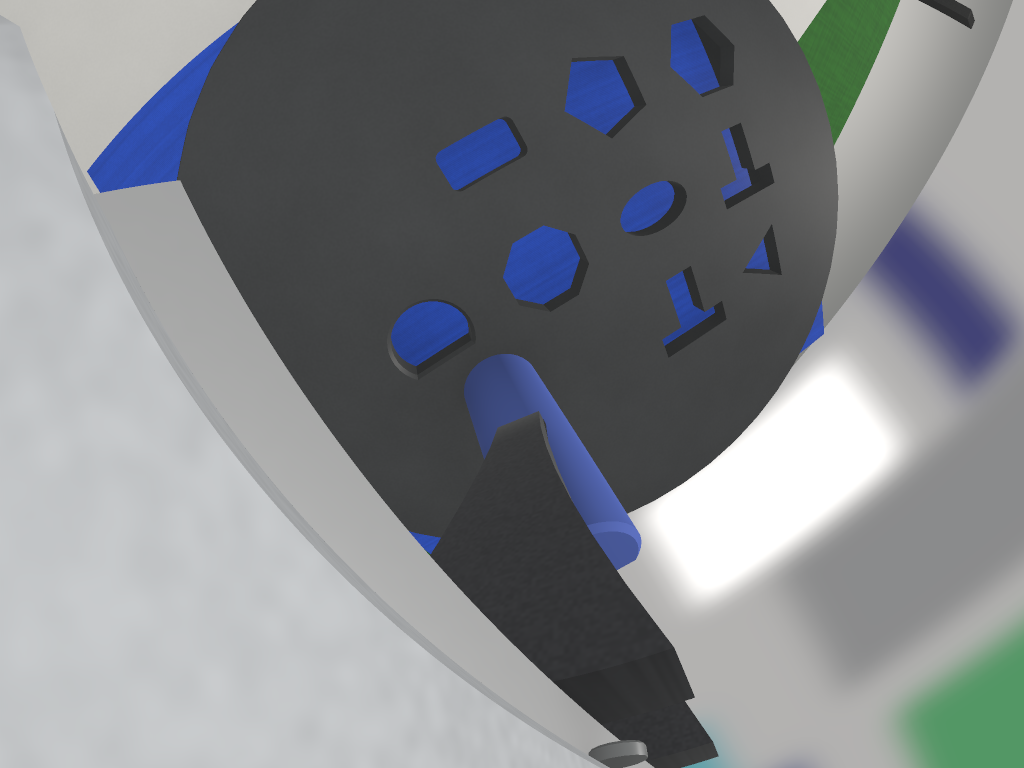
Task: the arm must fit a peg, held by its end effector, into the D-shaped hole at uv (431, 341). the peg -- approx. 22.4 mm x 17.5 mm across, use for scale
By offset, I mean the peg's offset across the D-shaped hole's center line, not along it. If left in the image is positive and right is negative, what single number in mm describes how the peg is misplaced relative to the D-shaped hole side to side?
-14 mm
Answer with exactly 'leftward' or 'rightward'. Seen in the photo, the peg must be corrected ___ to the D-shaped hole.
leftward
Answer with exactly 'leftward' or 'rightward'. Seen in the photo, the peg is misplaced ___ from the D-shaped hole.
rightward
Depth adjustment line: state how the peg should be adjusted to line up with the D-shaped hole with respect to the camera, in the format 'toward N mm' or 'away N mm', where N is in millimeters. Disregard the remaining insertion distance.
toward 21 mm
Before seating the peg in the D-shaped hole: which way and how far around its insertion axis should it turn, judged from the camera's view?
counterclockwise 4°
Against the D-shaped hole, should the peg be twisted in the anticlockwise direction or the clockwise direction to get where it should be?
anticlockwise
